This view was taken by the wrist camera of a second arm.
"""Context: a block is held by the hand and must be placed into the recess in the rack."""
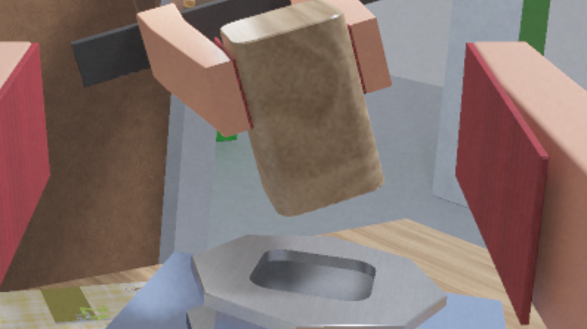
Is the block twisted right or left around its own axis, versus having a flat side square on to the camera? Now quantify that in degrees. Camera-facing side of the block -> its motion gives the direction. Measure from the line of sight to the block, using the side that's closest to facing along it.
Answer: right, 9.3°

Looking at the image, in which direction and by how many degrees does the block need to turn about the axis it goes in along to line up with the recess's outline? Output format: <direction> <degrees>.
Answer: clockwise 21.7

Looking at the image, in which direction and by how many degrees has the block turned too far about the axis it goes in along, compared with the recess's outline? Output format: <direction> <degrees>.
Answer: counterclockwise 21.7

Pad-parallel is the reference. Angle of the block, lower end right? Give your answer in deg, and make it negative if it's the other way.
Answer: 0.0

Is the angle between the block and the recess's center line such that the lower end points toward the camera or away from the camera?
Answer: away

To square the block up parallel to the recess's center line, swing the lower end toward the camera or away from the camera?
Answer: toward

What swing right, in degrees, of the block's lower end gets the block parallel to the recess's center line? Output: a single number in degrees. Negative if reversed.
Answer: -18.5

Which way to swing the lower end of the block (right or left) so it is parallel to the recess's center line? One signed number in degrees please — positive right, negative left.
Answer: -18.5

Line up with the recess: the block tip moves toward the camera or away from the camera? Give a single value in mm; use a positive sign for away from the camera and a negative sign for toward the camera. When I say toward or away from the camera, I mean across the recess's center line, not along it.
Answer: 1
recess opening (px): (314, 273)
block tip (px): (322, 185)
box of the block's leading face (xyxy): [261, 154, 388, 220]
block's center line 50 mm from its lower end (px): (282, 33)
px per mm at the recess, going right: 3.2
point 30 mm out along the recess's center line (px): (323, 181)
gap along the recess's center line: 29 mm
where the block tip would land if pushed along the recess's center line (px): (313, 274)
